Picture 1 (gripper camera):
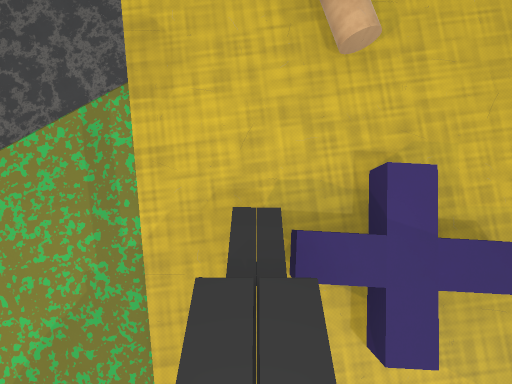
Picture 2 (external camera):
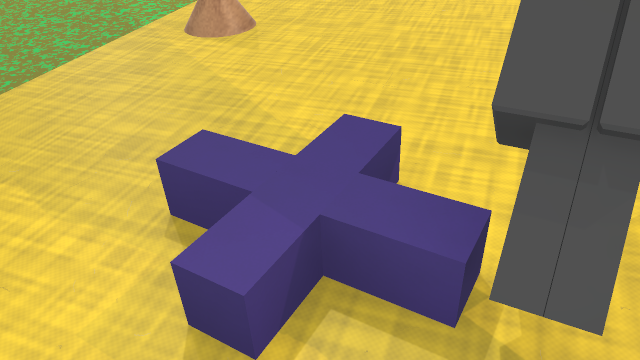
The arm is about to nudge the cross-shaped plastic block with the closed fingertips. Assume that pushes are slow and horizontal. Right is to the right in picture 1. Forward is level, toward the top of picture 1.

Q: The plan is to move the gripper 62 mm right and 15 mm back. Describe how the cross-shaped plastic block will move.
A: It slides along with almost no turn.

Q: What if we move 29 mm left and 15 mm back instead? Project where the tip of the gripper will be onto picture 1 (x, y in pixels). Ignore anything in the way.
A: [201, 250]

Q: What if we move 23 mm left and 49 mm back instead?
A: [212, 320]

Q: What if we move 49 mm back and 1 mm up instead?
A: [255, 319]

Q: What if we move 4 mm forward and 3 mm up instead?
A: [256, 215]

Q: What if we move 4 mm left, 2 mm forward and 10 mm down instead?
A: [249, 219]
